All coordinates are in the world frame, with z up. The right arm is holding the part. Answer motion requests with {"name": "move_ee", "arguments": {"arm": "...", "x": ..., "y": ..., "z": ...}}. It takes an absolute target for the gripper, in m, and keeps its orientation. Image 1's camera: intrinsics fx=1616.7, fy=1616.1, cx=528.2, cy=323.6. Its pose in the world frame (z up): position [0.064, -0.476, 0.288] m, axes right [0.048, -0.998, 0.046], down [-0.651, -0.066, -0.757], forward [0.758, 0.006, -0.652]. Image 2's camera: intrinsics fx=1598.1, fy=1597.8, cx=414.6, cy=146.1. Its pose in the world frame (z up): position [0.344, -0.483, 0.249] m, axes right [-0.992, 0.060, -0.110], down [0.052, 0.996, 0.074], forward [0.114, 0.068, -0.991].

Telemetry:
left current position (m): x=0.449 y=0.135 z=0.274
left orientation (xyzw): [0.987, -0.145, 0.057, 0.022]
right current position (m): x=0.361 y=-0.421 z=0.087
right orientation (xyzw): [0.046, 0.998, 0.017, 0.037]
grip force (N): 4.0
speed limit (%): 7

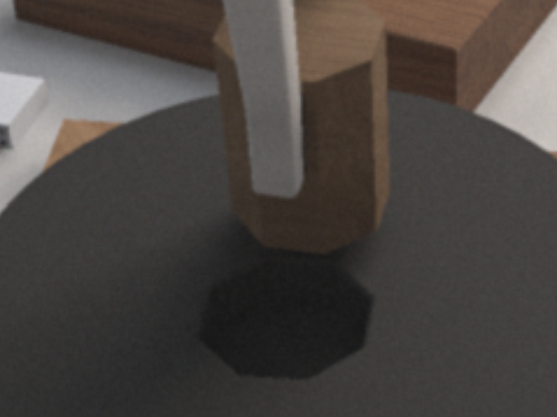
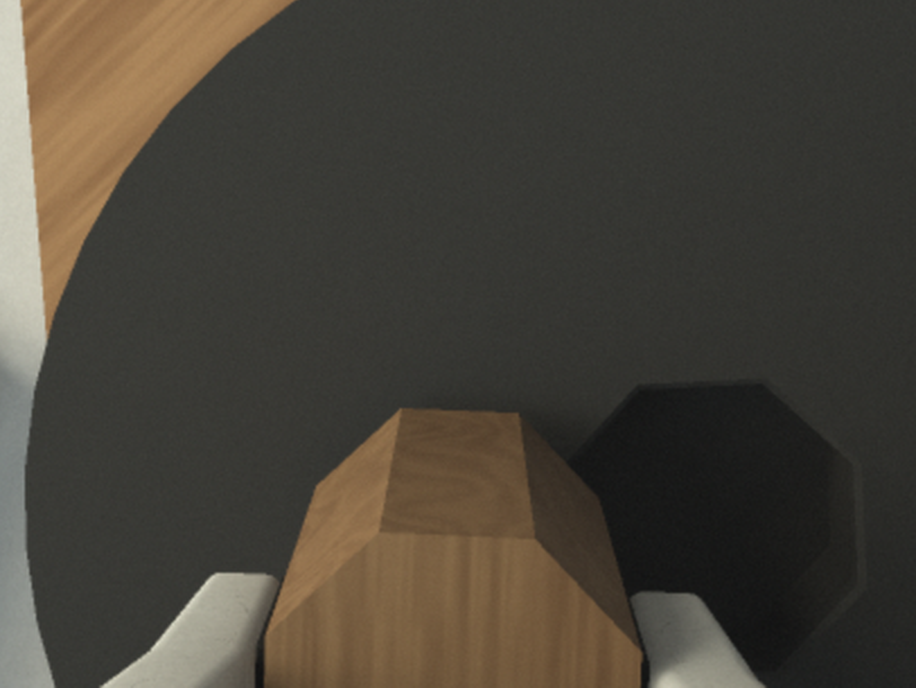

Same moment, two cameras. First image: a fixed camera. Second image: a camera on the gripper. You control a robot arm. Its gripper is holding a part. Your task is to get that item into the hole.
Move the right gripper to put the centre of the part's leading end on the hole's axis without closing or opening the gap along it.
{"name": "move_ee", "arguments": {"arm": "right", "x": 0.330, "y": -0.419, "z": 0.085}}

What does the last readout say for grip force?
4.0 N
